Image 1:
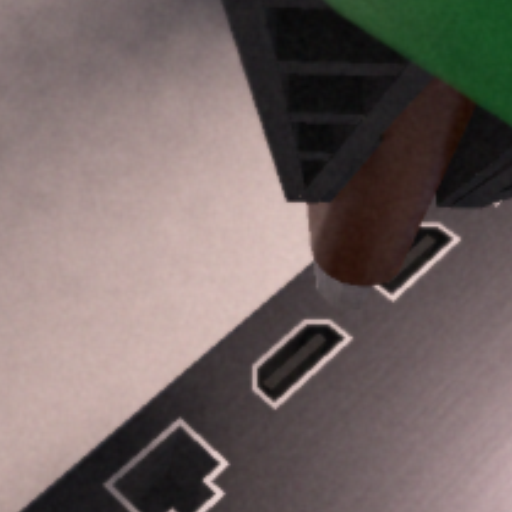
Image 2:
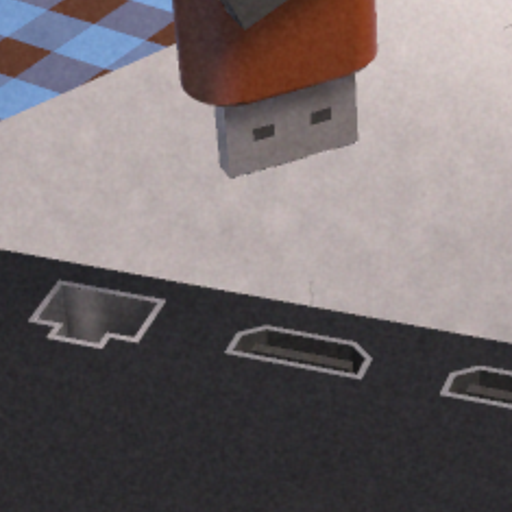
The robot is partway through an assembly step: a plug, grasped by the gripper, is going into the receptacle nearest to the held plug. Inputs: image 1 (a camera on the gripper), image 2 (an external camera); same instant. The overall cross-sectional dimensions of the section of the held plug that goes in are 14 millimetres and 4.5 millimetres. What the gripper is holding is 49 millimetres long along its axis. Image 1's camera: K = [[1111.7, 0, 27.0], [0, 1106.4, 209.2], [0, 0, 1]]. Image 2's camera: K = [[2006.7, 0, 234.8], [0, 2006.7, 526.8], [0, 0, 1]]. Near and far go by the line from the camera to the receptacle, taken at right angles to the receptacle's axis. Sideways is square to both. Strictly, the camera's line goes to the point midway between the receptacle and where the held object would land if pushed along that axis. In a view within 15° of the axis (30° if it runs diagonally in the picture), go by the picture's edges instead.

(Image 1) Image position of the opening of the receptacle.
[296, 357]
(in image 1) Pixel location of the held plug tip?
[333, 255]
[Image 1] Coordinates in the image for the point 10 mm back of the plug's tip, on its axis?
[352, 203]
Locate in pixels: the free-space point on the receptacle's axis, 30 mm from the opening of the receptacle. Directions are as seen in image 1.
[351, 221]
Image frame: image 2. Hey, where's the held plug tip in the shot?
[285, 152]
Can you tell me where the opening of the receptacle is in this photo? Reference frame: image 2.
[301, 350]
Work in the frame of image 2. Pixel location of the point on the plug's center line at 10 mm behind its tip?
[279, 62]
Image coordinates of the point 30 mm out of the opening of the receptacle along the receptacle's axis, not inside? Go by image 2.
[294, 105]
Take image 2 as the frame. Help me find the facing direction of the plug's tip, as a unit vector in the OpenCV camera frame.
[0.08, 0.75, 0.65]
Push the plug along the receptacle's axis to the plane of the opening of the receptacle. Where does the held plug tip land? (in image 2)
[292, 347]
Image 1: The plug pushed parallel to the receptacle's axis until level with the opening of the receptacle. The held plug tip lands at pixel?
[290, 362]
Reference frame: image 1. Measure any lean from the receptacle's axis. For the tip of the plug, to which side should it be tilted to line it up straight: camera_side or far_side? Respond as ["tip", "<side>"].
["tip", "camera_side"]
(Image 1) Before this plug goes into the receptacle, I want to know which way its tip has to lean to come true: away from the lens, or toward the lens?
Toward the lens
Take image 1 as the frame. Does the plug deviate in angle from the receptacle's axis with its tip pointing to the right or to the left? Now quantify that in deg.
1° right
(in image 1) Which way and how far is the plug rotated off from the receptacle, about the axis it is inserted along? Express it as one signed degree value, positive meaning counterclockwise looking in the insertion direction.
+44°
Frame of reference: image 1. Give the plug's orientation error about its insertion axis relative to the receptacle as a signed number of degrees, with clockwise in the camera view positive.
-44°
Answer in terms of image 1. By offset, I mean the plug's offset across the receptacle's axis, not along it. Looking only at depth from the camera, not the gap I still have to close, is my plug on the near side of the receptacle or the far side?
It's on the near side.
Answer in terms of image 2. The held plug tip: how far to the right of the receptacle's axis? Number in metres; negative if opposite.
-0.0010
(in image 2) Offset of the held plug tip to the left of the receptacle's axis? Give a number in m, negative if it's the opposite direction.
+0.0010
